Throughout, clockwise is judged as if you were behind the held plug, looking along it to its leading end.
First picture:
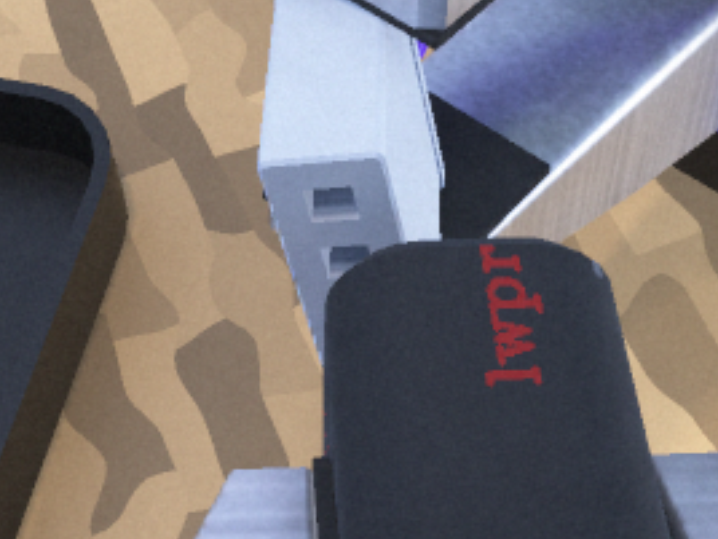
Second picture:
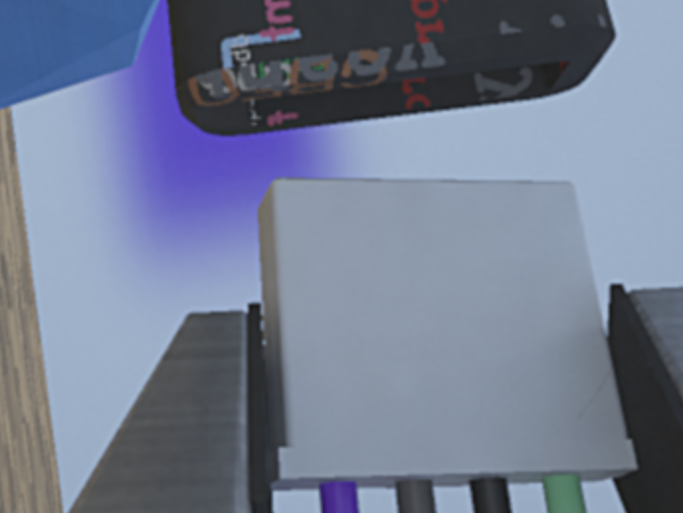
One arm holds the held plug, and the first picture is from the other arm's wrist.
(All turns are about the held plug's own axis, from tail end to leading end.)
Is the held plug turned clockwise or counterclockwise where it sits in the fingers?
clockwise
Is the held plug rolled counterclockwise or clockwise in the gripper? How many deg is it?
11 deg clockwise
